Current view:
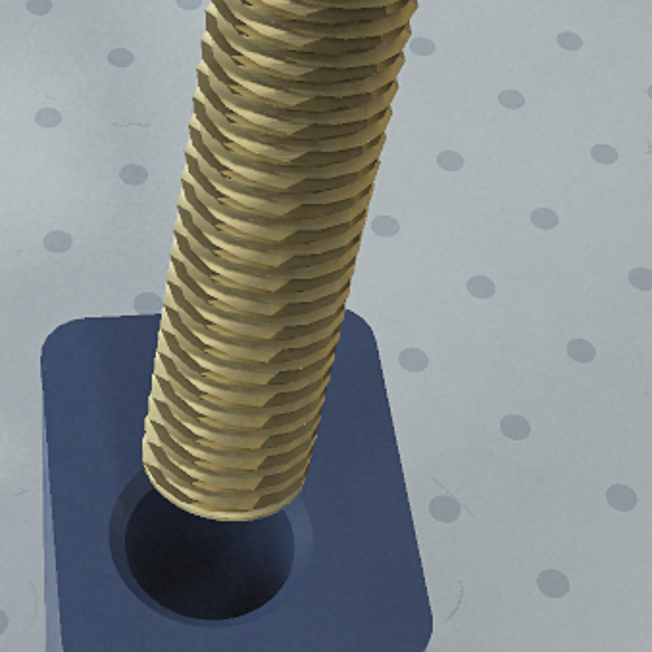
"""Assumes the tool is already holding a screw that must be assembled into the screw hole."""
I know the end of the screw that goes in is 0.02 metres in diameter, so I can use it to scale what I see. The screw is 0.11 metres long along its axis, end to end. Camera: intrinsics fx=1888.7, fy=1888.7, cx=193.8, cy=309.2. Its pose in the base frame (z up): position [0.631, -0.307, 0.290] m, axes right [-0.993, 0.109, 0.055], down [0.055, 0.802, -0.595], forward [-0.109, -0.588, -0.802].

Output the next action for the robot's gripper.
Swing the screw's top 3 degrees to the left and 14 degrees toward the viewer, pivoting on its lower end. Move the screw 2 mm toward the viewer. Then guide it straight in.

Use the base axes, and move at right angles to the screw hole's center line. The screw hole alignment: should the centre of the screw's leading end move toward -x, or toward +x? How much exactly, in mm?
+x, 1 mm

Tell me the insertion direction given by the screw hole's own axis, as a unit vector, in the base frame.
[0.00, 0.00, -1.00]

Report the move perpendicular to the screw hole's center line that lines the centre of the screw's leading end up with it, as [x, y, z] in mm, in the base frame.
[0.8, 1.5, 0.0]

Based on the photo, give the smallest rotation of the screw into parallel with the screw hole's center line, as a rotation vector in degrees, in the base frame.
[-13, 6, 0]

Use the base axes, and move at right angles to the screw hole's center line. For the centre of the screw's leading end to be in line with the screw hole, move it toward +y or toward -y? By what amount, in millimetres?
+y, 2 mm

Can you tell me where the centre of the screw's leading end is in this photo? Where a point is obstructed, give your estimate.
[223, 463]

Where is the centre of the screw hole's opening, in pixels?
[211, 535]

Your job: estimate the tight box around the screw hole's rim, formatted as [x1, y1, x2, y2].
[125, 462, 296, 612]

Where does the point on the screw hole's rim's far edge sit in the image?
[220, 462]

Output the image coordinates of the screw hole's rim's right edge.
[296, 546]

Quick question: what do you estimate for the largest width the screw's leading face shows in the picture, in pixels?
155 px

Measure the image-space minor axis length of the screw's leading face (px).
108 px

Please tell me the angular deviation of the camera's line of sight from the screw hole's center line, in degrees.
30 degrees

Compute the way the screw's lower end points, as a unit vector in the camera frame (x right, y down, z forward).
[-0.12, 0.76, 0.64]

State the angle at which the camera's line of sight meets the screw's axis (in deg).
46 degrees

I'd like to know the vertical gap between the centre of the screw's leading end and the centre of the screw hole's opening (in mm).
14 mm

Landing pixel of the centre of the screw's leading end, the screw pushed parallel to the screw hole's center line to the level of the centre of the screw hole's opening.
[216, 524]

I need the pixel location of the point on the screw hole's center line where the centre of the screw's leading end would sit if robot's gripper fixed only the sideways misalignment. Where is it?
[218, 475]

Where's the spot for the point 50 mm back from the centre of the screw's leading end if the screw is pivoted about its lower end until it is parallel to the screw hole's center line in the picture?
[259, 185]
